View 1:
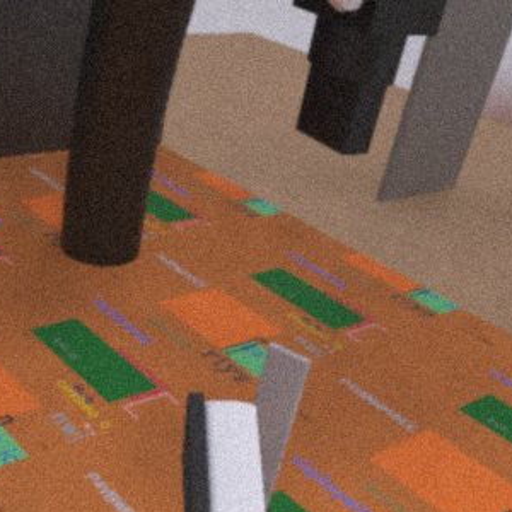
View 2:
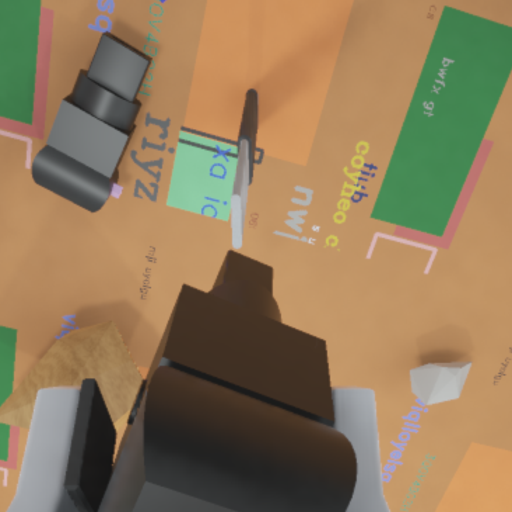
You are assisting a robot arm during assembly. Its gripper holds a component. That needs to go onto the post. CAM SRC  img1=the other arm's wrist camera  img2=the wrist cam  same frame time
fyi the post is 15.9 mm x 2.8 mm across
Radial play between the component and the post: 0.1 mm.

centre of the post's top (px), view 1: (290, 352)
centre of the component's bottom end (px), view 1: (330, 141)
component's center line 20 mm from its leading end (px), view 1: (349, 68)
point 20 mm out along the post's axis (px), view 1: (304, 299)
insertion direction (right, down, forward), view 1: [-0.13, 0.80, 0.59]
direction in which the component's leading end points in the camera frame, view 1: [-0.12, 0.80, 0.59]
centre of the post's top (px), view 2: (236, 222)
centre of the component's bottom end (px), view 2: (229, 306)
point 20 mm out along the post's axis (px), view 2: (232, 247)
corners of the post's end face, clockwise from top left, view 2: (230, 195), (240, 195), (242, 248), (232, 248)
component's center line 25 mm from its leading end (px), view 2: (221, 371)
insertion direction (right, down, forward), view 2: [0.00, -0.55, 0.83]
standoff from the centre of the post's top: 68.2 mm
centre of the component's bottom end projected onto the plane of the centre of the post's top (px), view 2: (243, 200)
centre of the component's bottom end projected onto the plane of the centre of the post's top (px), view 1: (277, 343)

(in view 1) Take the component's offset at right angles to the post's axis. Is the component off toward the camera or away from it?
away

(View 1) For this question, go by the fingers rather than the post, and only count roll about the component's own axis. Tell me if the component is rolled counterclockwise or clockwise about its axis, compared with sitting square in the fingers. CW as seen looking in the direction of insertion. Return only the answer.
clockwise

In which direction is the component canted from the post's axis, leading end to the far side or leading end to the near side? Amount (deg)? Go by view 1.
0 degrees

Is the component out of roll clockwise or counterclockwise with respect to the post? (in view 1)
clockwise
